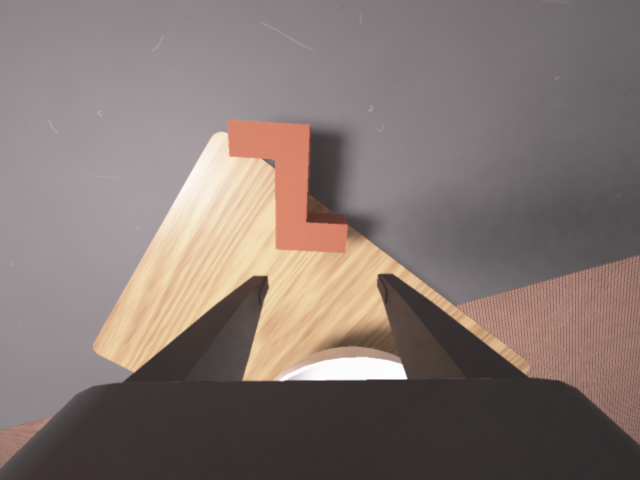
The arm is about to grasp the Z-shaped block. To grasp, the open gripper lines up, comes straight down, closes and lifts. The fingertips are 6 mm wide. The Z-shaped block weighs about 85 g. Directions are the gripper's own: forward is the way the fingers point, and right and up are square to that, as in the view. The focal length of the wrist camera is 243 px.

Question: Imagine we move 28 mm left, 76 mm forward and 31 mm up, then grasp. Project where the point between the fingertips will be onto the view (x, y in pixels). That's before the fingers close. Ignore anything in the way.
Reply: (282, 190)

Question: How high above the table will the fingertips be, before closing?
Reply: 20 mm

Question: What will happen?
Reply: It's held firmly, and lifts cleanly.

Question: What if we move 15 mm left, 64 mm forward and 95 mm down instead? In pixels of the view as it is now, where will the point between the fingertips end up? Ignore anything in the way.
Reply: (305, 345)

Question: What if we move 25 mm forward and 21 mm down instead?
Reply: (322, 293)

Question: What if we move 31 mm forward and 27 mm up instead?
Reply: (321, 208)

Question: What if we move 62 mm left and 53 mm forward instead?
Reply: (228, 243)

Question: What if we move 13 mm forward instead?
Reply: (322, 268)

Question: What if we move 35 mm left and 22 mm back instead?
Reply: (229, 311)
